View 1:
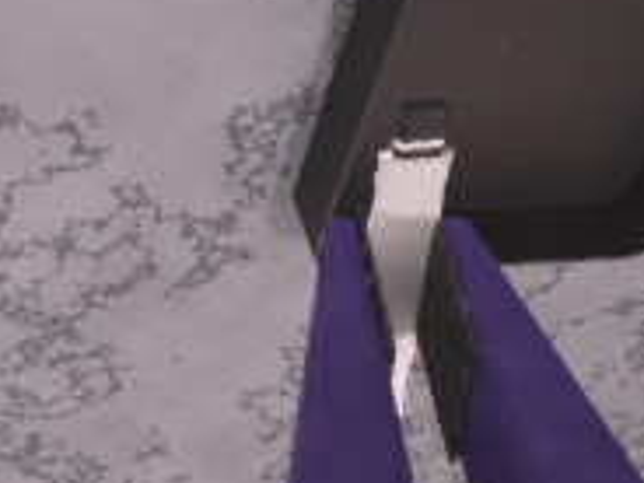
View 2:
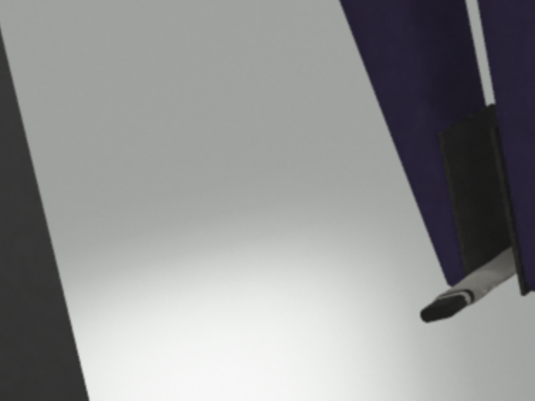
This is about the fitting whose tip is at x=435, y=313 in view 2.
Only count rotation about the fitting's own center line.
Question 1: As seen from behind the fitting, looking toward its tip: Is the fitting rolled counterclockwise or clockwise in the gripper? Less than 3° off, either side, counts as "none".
Clockwise
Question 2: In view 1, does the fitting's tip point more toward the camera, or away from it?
Toward
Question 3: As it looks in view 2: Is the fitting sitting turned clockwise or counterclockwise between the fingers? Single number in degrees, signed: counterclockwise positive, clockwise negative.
10.9
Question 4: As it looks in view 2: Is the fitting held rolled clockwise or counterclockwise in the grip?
Counterclockwise
